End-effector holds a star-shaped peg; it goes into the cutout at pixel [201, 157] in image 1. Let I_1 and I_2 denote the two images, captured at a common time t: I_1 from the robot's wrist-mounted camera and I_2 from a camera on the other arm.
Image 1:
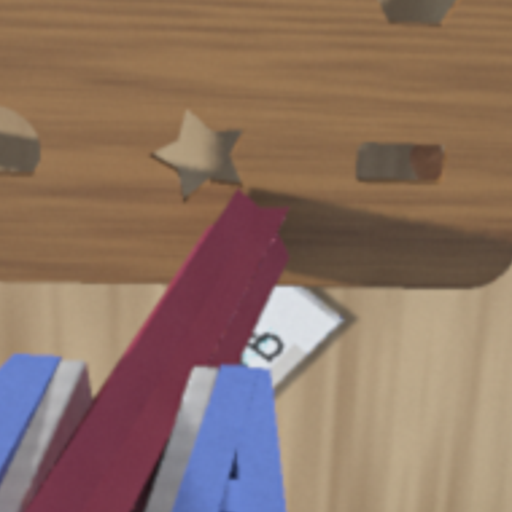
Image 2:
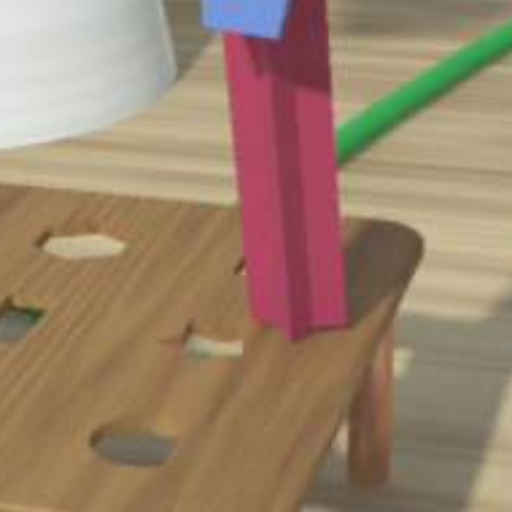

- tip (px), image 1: (253, 229)
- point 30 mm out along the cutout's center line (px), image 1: (209, 277)
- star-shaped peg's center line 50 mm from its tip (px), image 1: (113, 472)
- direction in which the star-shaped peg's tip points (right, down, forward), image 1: [0.13, -0.39, 0.91]
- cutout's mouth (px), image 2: (210, 341)
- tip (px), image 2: (300, 313)
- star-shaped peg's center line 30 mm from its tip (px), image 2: (280, 60)
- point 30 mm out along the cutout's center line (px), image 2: (209, 51)
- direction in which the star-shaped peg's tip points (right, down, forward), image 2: [0.12, 0.78, 0.61]
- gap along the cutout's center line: 1.4 mm
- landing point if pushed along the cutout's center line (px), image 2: (300, 326)
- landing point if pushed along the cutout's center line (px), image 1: (252, 224)
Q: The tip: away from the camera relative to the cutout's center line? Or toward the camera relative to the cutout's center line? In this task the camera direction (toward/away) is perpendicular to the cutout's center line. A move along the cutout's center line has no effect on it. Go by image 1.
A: away
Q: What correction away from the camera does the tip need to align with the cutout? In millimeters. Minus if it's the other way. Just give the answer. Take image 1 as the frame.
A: -8.5
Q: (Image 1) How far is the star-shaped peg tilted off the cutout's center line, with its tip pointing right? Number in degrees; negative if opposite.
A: 15
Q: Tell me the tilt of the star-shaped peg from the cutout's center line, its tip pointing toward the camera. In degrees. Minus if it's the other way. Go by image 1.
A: -3
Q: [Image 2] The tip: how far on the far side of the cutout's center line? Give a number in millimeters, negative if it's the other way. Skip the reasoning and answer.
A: 3.8
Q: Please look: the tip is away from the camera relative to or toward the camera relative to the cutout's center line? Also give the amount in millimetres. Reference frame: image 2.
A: away, 3.8 mm
